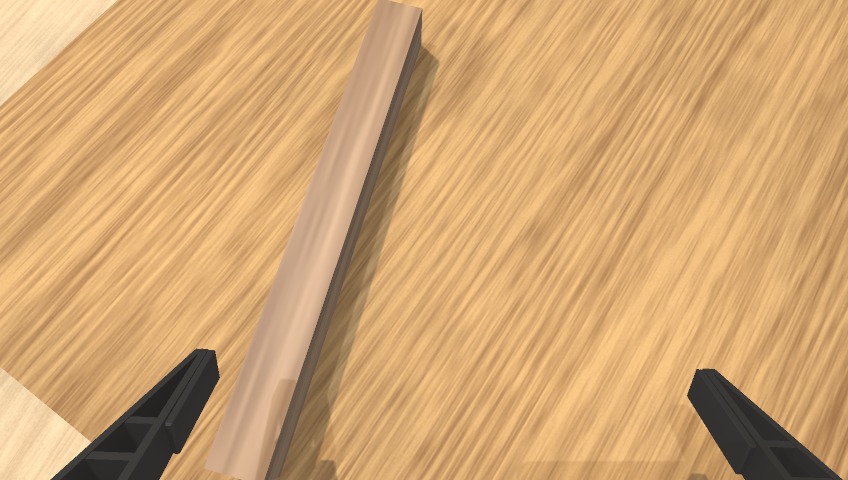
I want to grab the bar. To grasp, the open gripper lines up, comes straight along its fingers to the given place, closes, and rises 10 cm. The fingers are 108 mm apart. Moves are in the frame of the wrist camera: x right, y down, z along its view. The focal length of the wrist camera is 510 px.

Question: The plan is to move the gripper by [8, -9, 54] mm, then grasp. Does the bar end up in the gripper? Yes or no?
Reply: No

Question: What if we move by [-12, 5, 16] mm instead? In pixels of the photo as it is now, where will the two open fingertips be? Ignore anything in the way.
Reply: [198, 367] and [613, 383]

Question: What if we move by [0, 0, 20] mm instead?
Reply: [248, 345] and [652, 361]
